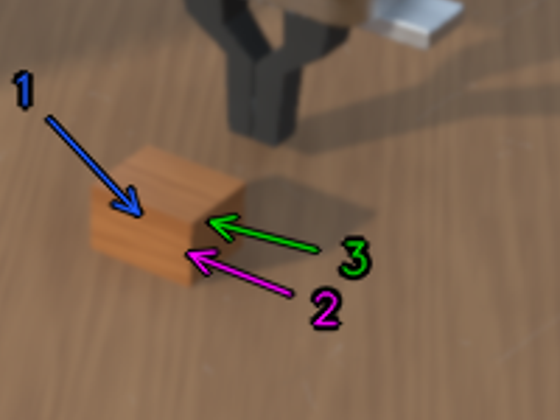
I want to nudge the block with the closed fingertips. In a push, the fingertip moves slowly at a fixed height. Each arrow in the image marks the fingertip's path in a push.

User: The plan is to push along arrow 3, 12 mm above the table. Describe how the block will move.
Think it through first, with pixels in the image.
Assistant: The push goes from [316, 250] to [211, 222].
In the image, it goes mostly left.
The center of mass is at [168, 215]. Projected to the push's height, it's at [168, 210].
The push's line passes through the center of mass.
Pushing left, through the center of mass, slides it with almost no turn.
Answer: It slides along with almost no turn.
